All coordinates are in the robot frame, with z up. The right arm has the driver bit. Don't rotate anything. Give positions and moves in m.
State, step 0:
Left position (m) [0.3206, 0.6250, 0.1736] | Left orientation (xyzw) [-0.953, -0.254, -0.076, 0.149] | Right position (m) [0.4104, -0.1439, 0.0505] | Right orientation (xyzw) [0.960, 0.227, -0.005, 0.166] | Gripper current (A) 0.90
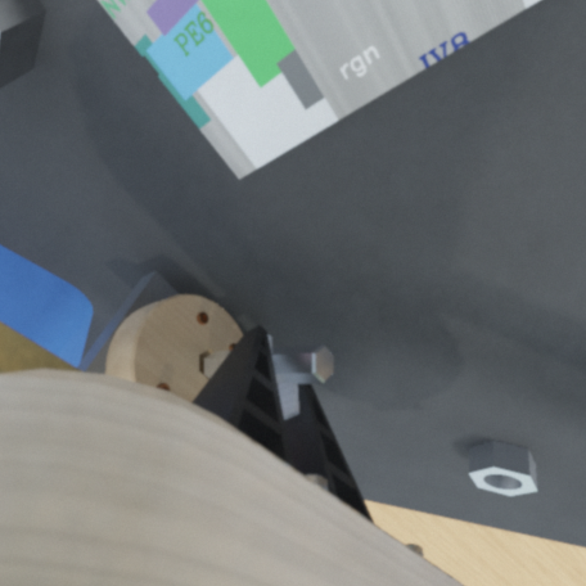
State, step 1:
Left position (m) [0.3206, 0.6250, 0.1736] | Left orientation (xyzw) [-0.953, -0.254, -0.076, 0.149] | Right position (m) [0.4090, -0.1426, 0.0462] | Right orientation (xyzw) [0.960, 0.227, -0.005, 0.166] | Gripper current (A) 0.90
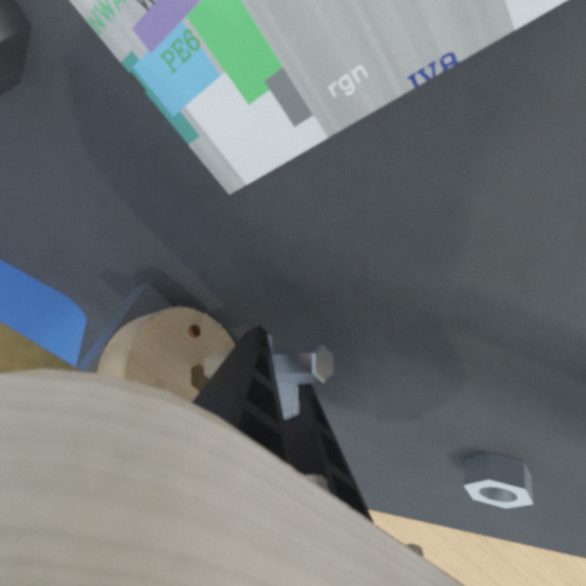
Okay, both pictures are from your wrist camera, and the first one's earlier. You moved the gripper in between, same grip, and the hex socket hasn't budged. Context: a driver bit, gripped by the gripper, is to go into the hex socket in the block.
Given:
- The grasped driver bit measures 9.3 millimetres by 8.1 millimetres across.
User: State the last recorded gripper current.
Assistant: 0.90 A
